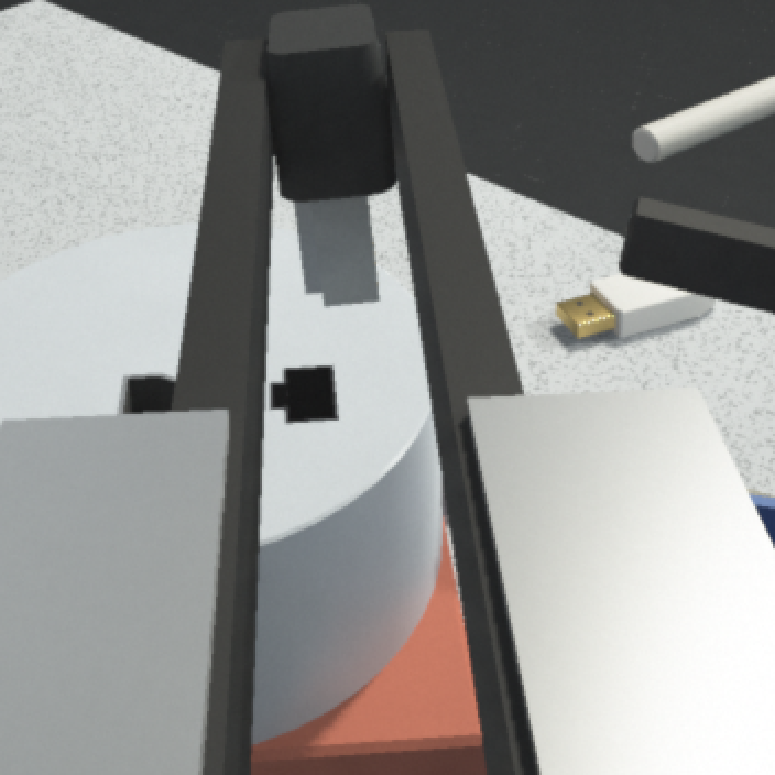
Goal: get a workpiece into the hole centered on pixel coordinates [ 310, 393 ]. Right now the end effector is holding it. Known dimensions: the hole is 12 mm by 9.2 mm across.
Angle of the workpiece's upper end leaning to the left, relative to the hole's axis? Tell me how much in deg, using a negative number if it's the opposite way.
3.2
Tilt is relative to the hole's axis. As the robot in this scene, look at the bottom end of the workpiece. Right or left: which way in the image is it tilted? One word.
right
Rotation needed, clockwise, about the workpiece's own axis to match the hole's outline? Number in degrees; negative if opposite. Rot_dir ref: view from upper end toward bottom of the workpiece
-2.0
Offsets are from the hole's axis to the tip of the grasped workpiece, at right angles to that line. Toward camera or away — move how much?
26.2 mm away from the camera.
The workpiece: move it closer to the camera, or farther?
Farther
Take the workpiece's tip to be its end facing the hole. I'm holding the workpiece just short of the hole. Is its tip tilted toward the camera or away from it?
Toward the camera.
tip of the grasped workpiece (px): [350, 281]
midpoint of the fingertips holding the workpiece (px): [329, 82]
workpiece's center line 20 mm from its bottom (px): [332, 129]
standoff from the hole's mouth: 37.2 mm
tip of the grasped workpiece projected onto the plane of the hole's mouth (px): [362, 518]
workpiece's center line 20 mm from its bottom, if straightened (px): [342, 134]
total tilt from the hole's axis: 5.5°
